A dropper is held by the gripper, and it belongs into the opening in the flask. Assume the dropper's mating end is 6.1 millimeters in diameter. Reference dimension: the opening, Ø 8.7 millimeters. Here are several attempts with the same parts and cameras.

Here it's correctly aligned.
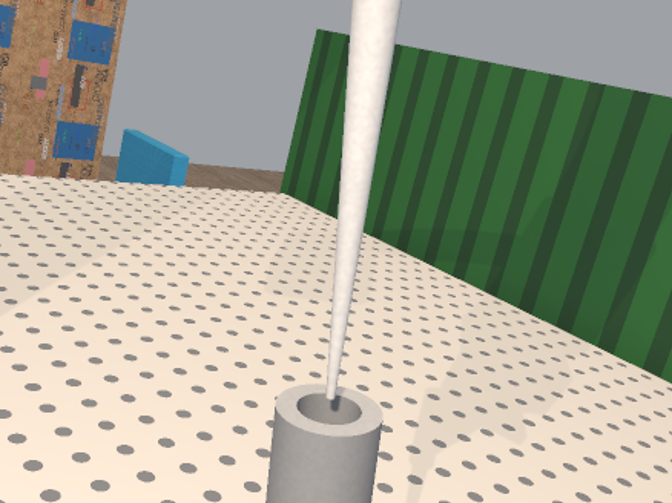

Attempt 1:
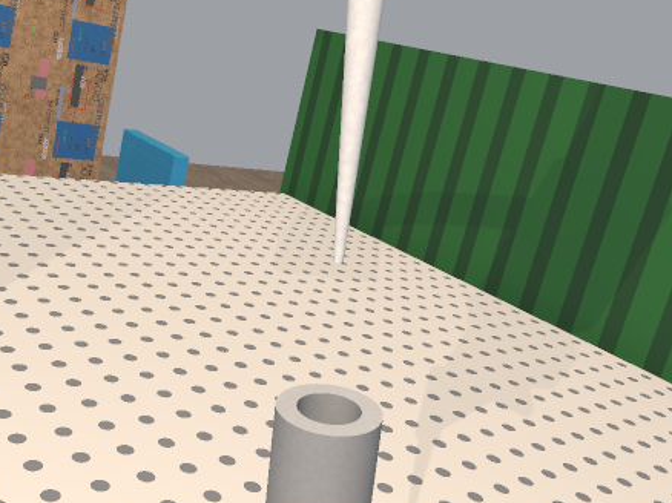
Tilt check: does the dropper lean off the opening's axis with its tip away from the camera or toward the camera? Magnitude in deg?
Away, 2.3°
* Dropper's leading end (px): [338, 261]
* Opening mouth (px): [329, 408]
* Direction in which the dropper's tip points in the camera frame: [-0.08, 0.96, 0.28]

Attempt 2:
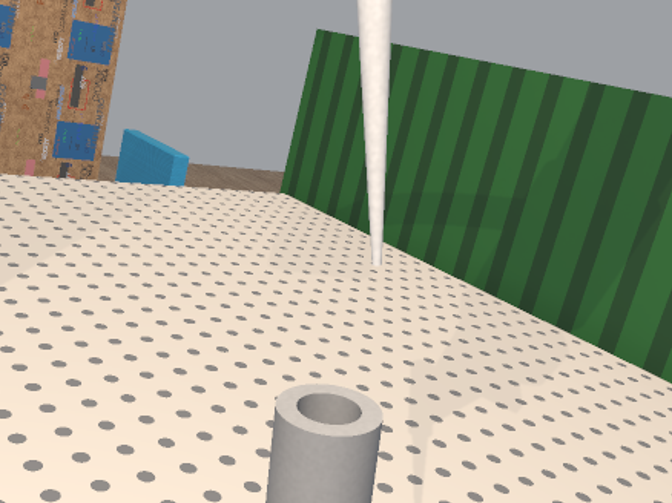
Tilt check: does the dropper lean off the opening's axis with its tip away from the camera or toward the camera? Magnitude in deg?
Away, 2.1°
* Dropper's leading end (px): [376, 264]
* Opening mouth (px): [329, 408]
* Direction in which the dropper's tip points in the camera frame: [0.04, 0.97, 0.26]

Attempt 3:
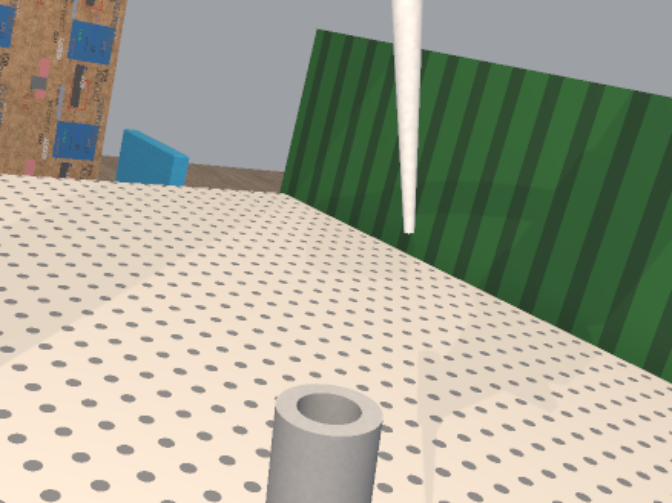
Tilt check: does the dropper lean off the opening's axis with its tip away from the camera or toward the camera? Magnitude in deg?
Toward, 2.2°
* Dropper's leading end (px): [409, 232]
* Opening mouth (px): [329, 408]
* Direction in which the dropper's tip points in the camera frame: [0.04, 0.98, 0.18]

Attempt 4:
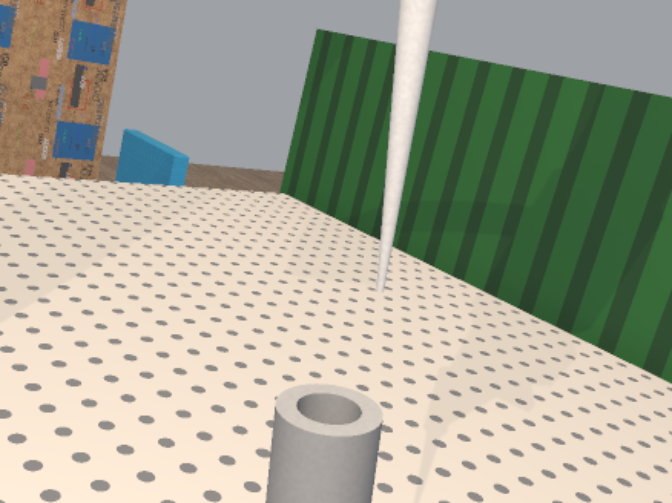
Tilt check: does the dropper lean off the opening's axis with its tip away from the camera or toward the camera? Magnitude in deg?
Away, 7.5°
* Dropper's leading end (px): [380, 290]
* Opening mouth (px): [329, 408]
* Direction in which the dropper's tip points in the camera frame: [-0.07, 0.93, 0.36]

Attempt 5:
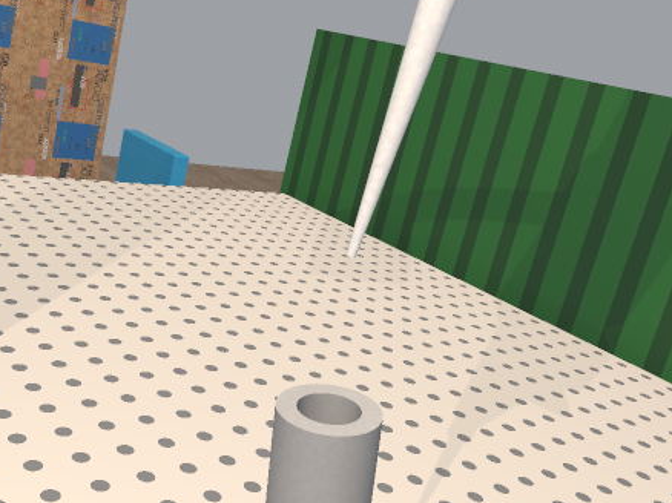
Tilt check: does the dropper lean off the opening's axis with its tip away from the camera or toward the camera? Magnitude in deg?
Away, 1.3°
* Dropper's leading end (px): [350, 255]
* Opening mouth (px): [329, 408]
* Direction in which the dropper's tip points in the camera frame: [-0.28, 0.92, 0.28]

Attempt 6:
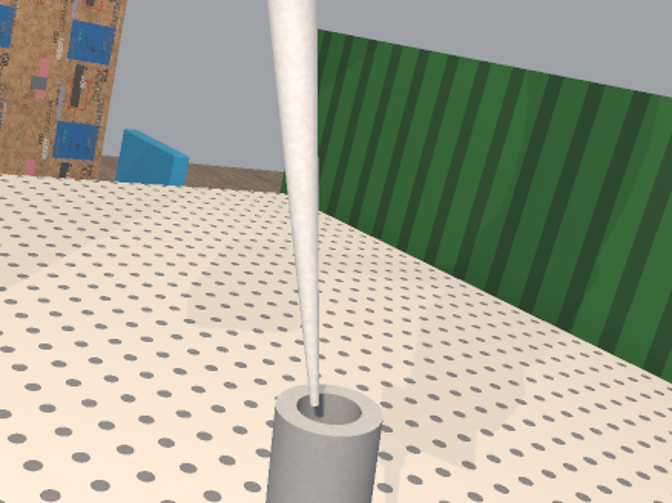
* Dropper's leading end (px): [314, 404]
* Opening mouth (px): [329, 408]
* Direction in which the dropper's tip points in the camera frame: [0.06, 0.97, 0.23]

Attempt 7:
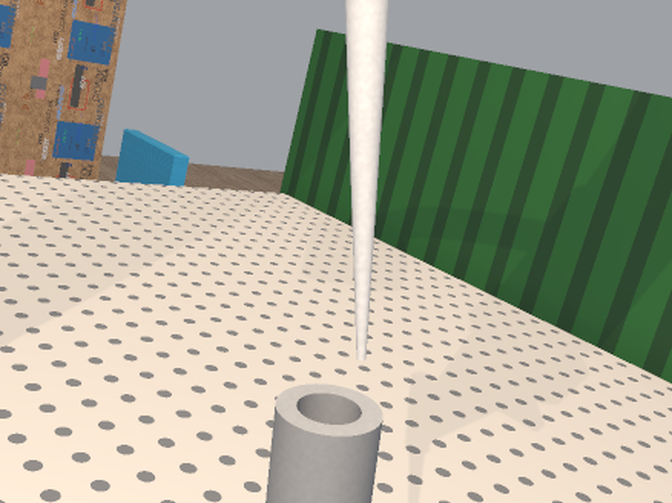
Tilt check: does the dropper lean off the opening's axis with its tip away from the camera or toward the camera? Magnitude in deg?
Toward, 2.7°
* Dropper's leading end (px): [361, 358]
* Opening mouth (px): [329, 408]
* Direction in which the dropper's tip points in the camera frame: [0.01, 0.98, 0.18]
